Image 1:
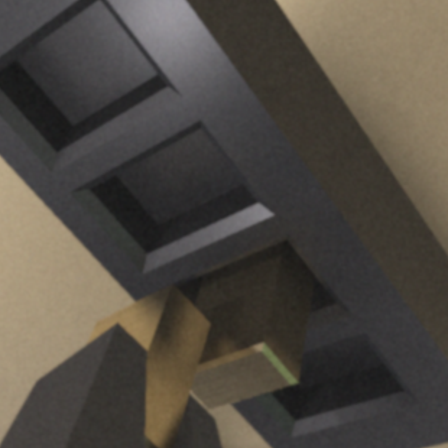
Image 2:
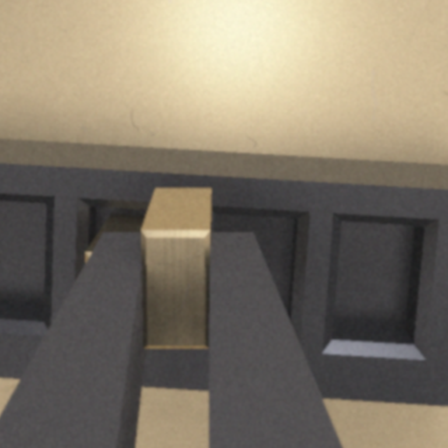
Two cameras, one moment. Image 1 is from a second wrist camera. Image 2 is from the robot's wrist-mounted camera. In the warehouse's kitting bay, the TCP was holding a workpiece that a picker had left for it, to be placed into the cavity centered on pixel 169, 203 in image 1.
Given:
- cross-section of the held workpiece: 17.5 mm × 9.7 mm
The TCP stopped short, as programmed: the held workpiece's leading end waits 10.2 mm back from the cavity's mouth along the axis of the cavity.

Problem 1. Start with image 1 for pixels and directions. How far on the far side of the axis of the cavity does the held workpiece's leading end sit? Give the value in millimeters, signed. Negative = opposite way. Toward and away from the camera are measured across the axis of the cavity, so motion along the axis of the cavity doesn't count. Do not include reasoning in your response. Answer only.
16.2
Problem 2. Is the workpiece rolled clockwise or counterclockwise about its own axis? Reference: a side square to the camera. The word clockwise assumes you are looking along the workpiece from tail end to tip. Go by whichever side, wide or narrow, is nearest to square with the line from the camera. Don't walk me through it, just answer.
clockwise
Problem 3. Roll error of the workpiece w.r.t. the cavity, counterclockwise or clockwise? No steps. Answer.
counterclockwise
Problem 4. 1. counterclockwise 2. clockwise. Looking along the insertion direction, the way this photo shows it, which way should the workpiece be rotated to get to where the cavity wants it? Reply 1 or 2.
2
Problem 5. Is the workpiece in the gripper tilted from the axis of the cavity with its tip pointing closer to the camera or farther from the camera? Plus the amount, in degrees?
farther, 1°
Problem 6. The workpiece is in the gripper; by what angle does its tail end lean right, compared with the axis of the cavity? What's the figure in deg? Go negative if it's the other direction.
-1
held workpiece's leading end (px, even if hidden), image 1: (153, 319)
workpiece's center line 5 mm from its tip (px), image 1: (145, 340)
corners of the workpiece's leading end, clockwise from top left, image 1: (103, 320), (173, 285), (205, 319), (135, 351)
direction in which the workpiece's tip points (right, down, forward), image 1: [0.25, -0.62, 0.75]
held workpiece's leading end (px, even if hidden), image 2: (183, 235)
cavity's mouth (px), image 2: (252, 279)
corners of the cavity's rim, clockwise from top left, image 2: (214, 216), (298, 221), (290, 341), (208, 336)
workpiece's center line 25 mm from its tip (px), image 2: (177, 283)
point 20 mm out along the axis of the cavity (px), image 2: (255, 317)
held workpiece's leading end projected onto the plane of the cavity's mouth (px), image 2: (187, 221)
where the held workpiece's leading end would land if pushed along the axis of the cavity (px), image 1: (167, 279)
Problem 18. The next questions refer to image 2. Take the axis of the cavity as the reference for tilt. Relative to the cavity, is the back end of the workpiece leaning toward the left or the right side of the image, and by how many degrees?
Toward the right side, 2 degrees
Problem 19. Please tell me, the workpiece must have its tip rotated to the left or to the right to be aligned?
To the right.
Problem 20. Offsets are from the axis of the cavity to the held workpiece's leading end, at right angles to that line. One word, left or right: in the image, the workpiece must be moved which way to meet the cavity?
right
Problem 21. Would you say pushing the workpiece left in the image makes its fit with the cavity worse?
Yes
